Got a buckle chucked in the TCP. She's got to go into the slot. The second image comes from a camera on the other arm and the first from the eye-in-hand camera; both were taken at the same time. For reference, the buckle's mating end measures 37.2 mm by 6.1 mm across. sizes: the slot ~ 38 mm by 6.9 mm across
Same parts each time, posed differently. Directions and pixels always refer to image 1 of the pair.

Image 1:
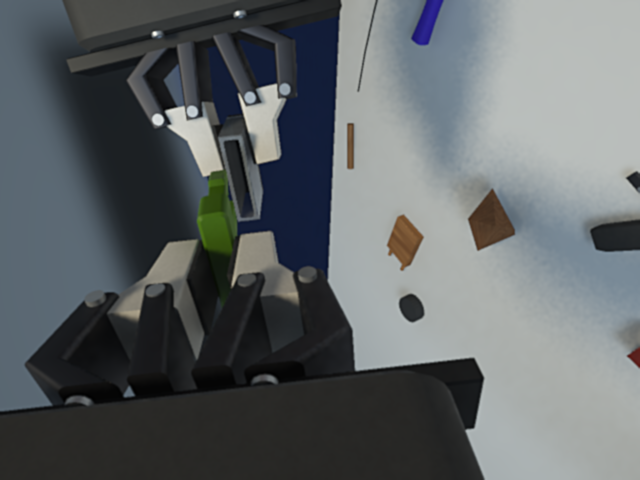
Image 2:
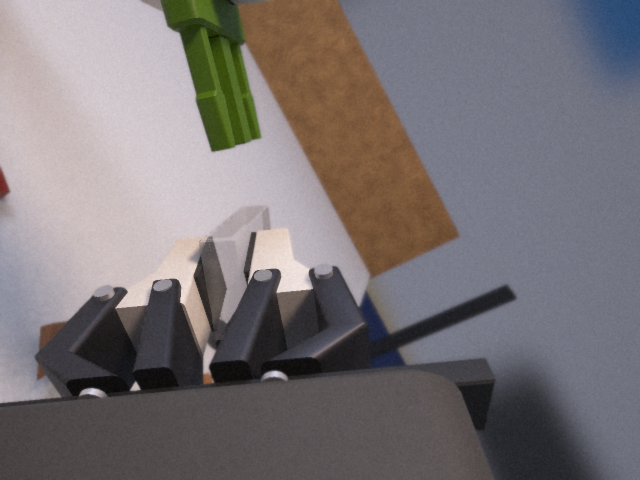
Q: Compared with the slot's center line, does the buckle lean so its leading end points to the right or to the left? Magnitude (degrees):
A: 6 deg left

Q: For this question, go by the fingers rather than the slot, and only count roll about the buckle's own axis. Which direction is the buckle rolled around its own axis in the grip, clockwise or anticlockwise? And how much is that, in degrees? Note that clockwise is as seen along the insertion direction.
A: 0 deg

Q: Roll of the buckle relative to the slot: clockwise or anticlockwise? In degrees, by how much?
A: 0 deg

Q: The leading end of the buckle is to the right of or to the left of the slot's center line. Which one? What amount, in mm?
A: 2 mm left

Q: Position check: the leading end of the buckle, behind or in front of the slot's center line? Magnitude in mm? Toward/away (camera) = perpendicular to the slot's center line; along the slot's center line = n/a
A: 3 mm behind

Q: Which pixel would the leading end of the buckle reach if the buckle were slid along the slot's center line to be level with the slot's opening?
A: (233, 184)

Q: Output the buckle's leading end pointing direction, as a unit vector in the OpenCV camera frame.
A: [-0.18, -0.51, 0.84]

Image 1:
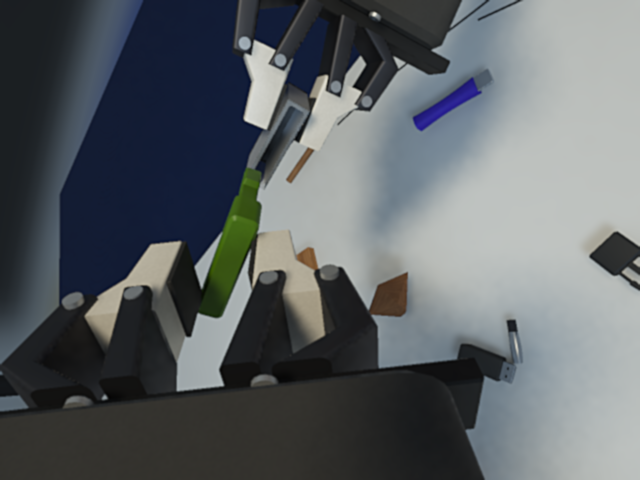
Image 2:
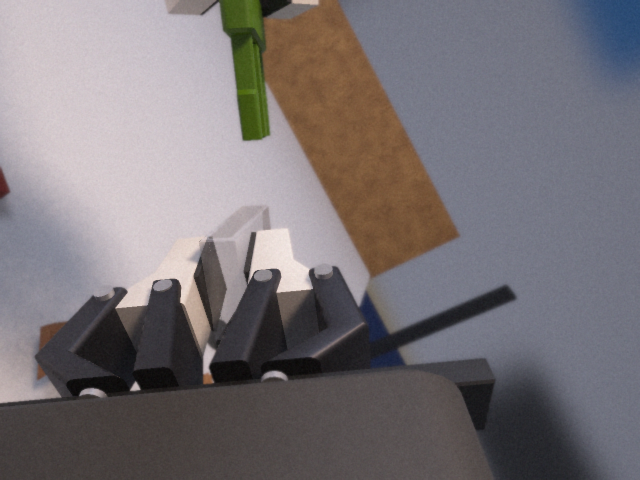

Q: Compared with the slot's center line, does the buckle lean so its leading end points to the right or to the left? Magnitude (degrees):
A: 0 deg

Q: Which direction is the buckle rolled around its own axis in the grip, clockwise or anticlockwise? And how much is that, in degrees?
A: 29 deg clockwise

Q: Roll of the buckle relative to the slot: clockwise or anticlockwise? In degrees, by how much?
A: 8 deg anticlockwise

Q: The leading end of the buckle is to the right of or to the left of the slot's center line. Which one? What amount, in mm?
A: 11 mm left

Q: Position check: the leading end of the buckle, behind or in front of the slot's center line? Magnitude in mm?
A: 18 mm behind

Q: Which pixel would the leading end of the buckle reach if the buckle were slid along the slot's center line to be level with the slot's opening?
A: (246, 180)

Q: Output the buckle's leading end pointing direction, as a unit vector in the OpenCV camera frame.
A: [-0.05, -0.55, 0.84]
